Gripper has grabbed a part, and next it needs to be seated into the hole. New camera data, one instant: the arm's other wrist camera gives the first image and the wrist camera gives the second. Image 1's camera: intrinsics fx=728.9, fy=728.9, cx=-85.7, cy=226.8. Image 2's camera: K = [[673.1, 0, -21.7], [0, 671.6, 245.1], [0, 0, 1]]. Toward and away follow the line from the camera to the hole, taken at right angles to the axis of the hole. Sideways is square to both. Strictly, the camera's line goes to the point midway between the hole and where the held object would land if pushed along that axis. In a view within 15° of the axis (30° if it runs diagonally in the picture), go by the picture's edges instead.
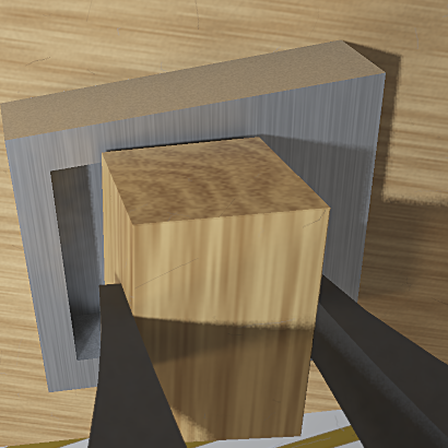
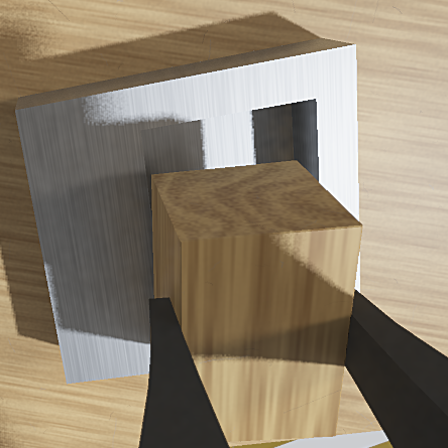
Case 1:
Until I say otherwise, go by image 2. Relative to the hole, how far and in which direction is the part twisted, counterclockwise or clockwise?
It's twisted 5° clockwise.
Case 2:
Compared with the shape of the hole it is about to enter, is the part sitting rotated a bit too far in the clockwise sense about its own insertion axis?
Yes
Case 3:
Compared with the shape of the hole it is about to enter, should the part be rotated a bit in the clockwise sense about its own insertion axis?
No
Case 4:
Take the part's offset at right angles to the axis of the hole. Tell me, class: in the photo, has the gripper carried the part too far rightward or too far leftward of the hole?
It has carried it too far leftward.
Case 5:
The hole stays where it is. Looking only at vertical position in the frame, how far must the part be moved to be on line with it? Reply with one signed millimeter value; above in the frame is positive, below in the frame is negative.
+5.8 mm
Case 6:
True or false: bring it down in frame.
False
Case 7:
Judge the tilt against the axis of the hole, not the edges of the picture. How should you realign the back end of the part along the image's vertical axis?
Tilt it up
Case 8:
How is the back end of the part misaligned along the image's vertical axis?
Tilted down
